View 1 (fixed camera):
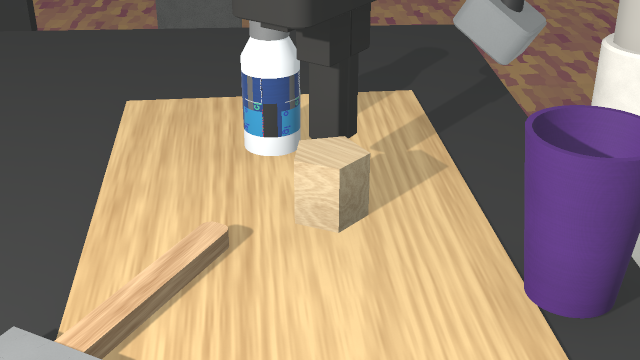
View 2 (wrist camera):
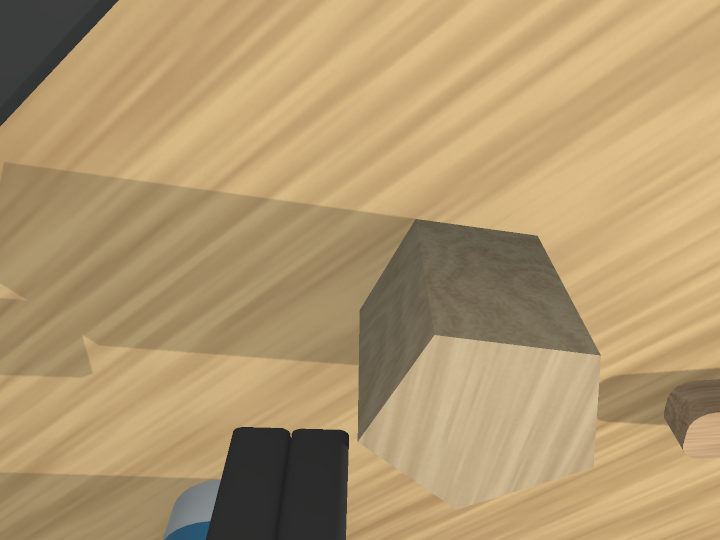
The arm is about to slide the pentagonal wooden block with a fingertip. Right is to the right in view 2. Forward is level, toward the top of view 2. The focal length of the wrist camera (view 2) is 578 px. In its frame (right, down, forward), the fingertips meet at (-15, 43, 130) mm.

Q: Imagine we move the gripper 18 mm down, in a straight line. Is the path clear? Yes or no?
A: Yes
